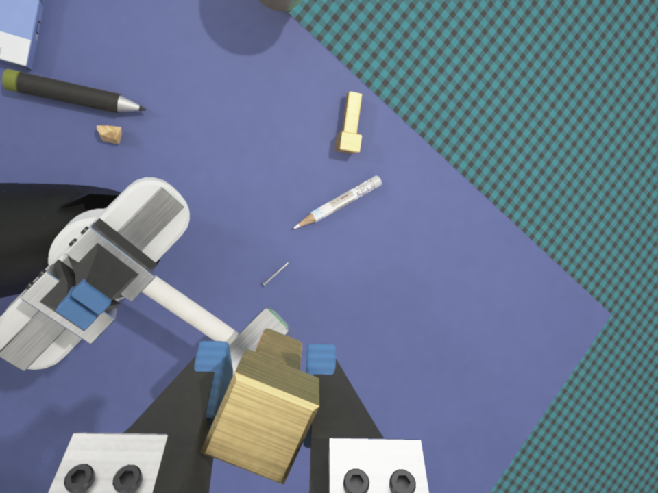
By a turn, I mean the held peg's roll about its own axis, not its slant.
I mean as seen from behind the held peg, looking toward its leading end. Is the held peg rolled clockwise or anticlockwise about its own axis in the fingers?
Clockwise
